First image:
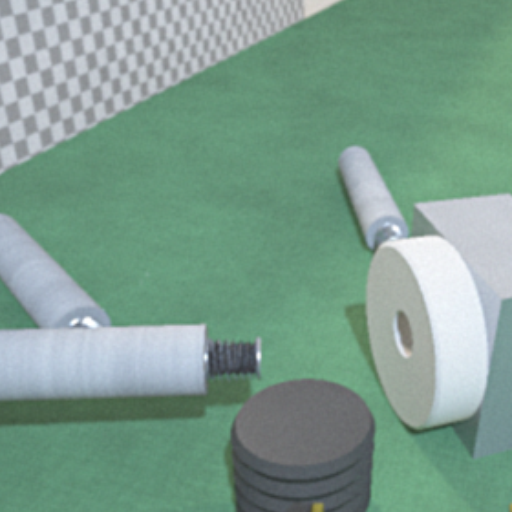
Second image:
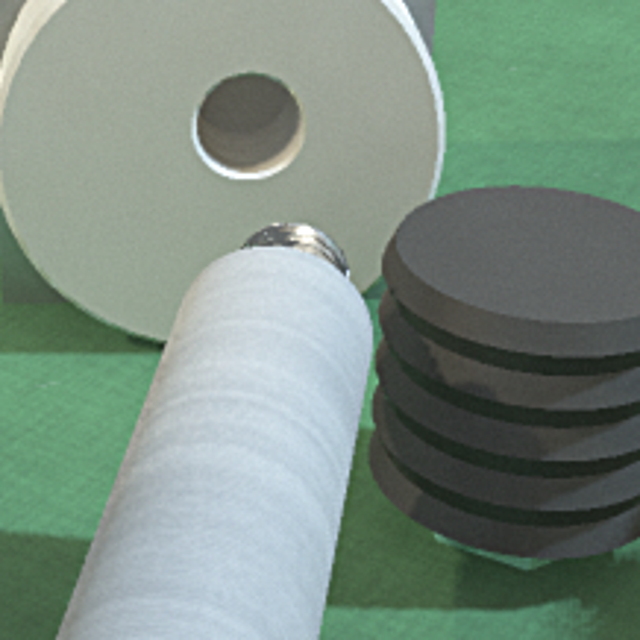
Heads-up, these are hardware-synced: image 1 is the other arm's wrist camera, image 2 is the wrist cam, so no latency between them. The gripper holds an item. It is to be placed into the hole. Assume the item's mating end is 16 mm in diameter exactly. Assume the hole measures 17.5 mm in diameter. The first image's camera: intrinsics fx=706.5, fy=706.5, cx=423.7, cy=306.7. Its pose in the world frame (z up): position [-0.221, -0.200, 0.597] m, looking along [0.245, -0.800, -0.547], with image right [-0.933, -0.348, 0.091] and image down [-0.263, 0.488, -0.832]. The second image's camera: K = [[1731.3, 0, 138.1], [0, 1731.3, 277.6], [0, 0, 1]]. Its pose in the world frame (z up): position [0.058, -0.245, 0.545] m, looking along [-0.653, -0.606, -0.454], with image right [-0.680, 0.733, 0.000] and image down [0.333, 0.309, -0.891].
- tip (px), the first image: (260,358)
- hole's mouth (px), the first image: (403,333)
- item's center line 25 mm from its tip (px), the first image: (186,360)
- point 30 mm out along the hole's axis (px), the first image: (328,346)
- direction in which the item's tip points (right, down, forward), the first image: [0.97, -0.01, 0.22]
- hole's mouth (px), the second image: (249,126)
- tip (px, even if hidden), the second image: (291,273)
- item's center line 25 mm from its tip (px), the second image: (267,359)
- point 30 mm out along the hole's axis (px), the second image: (265,202)
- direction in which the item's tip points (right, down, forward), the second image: [0.20, -0.42, 0.88]
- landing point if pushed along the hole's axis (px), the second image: (257,119)
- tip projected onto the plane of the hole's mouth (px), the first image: (404,332)
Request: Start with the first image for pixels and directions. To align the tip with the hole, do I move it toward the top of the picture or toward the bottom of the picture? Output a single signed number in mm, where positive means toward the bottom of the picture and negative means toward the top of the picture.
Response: 0.2
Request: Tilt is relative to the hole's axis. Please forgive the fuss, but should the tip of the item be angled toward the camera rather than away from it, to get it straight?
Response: No
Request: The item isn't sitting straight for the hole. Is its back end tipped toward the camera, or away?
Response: Away
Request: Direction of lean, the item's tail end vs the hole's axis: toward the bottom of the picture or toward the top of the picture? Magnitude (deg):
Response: 9 degrees up
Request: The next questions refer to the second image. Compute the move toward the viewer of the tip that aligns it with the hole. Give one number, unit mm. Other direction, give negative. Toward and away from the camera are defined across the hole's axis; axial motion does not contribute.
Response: -1.0
